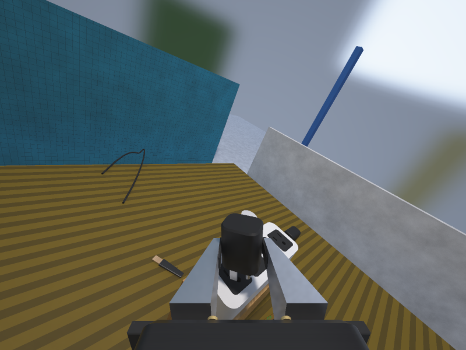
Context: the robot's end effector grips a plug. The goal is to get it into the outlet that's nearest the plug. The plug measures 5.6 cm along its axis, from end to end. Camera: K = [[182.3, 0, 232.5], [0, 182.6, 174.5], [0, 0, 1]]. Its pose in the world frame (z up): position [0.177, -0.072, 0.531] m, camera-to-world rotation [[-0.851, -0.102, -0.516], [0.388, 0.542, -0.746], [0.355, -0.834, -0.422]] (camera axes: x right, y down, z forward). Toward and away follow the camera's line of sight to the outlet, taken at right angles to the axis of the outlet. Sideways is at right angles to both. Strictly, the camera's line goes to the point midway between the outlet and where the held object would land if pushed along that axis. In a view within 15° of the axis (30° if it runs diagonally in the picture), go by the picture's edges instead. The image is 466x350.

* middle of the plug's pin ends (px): [241, 275]
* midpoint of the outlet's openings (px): [234, 274]
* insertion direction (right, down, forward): [-0.36, 0.83, 0.42]
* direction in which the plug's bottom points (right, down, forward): [0.00, 0.94, 0.34]
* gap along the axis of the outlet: 7.0 mm
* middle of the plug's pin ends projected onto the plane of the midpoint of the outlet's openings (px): [238, 280]
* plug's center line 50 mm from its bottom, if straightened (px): [265, 237]
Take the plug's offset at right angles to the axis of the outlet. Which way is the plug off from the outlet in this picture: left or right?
right
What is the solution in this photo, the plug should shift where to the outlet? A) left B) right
A
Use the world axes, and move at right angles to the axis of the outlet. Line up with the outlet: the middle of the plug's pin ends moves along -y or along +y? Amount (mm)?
-y, 6.1 mm
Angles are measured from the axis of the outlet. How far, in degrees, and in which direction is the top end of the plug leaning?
21.6° to the left
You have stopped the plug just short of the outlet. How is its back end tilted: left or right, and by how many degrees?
Left, 21.6°
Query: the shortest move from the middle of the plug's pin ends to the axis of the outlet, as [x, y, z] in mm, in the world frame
[1.9, -6.1, 0.0]
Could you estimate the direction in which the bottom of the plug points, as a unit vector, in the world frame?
[-0.27, 0.26, -0.93]
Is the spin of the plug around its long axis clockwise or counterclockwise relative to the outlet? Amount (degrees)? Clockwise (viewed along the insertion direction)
counterclockwise, 23.3 deg
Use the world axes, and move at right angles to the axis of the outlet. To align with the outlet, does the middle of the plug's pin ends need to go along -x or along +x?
+x
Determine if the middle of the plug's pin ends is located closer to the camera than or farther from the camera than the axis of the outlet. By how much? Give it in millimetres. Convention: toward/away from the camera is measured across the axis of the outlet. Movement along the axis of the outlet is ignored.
closer, 2.1 mm
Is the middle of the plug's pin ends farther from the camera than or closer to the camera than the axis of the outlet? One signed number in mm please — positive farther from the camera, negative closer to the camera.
-2.1
